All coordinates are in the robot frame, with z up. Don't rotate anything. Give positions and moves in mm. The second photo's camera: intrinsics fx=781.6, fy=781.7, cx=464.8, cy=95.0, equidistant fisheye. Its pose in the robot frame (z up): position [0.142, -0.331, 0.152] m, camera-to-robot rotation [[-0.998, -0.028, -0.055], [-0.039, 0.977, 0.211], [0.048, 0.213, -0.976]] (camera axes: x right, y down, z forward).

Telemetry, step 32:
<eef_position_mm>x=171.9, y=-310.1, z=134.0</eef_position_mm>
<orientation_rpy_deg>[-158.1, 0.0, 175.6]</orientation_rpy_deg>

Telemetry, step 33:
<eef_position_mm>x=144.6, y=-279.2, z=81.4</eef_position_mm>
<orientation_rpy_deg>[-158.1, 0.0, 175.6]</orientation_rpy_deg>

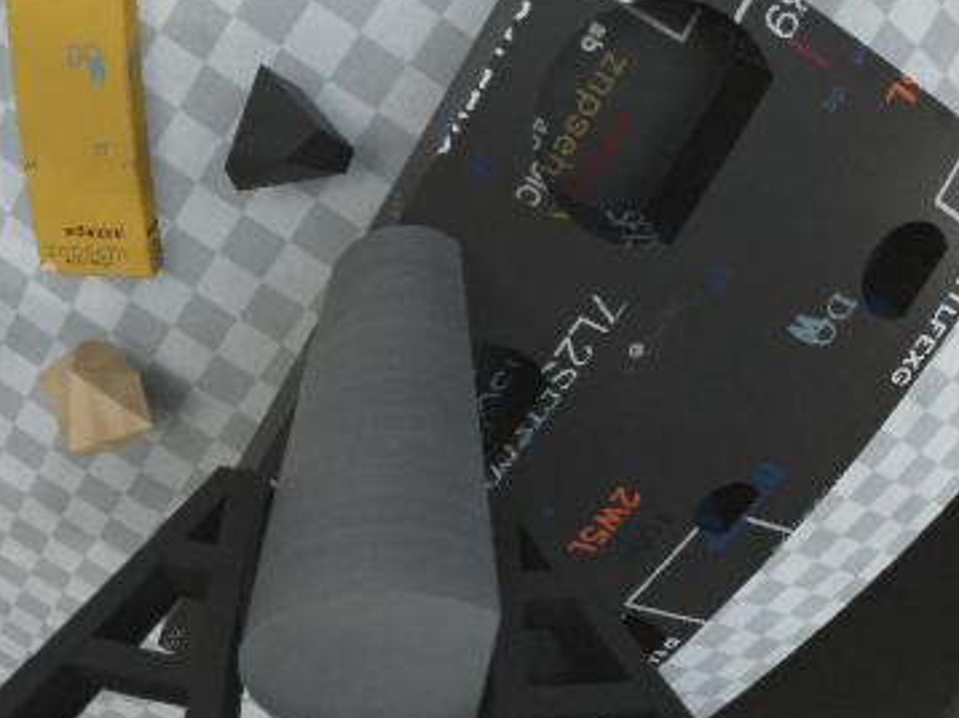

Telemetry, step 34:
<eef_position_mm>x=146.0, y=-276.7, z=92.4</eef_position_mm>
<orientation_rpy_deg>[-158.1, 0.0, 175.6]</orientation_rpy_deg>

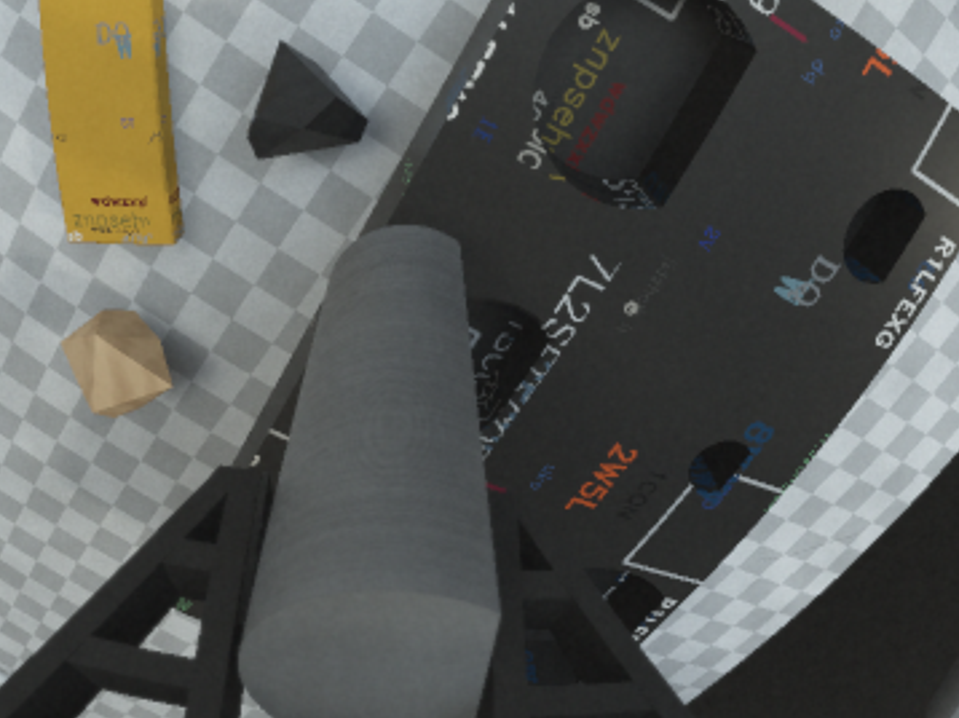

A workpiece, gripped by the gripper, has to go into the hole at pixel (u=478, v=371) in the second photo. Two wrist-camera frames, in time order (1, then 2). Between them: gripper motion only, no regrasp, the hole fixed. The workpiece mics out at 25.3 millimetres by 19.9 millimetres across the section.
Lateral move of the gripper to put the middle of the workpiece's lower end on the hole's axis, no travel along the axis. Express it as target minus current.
x=-13.0, y=21.6, z=0.0
